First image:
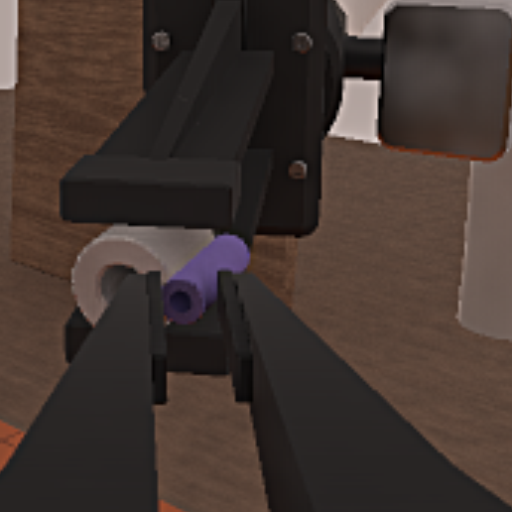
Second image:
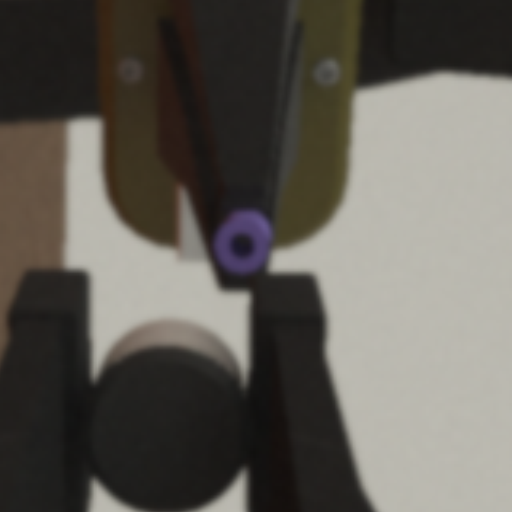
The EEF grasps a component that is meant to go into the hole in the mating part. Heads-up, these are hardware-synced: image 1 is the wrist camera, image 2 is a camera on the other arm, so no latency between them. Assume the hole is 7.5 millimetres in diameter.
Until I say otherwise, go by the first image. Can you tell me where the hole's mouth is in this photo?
(121, 290)
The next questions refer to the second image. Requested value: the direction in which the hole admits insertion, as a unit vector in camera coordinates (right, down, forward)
[0.02, 0.13, -0.99]
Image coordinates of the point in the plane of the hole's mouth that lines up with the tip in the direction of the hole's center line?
(242, 246)
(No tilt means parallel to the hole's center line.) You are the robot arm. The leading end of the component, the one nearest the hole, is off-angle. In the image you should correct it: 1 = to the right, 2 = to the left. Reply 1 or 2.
1
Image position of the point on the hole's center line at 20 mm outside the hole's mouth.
(173, 364)
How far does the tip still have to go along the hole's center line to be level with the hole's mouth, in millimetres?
0 mm
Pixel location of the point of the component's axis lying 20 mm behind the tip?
(245, 233)
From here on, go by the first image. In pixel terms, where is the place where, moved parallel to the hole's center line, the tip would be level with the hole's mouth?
(229, 254)
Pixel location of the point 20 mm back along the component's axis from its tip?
(182, 300)
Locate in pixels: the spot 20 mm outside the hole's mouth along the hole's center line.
(64, 344)
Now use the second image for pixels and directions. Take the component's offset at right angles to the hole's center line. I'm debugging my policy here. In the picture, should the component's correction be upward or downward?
Downward
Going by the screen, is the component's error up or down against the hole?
The error is up on the screen.
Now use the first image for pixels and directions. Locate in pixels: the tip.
(228, 255)
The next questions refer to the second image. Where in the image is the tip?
(242, 245)
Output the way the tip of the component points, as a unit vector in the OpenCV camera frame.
[-0.03, 0.13, -0.99]
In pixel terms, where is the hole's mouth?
(170, 392)
